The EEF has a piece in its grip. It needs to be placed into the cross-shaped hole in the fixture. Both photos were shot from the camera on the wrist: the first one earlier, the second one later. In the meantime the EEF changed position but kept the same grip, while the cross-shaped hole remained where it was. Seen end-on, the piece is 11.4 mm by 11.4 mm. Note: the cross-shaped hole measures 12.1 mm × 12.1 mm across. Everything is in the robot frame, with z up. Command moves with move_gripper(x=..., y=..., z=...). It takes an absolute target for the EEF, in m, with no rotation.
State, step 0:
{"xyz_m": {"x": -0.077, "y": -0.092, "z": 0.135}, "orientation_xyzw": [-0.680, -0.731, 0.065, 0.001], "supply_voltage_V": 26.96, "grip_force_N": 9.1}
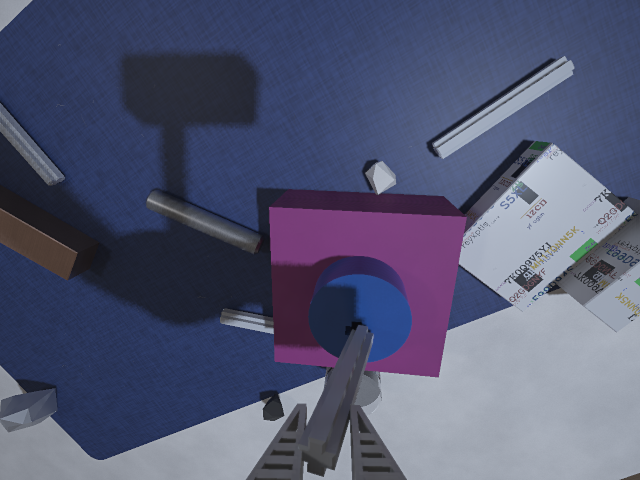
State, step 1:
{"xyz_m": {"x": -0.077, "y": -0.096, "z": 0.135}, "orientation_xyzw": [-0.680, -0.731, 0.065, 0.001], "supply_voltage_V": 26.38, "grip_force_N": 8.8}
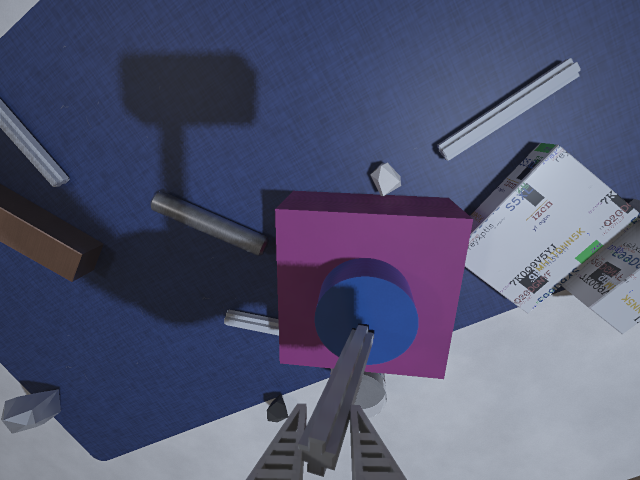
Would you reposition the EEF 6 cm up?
move_gripper(x=-0.077, y=-0.096, z=0.195)
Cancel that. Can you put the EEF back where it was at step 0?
move_gripper(x=-0.077, y=-0.092, z=0.135)
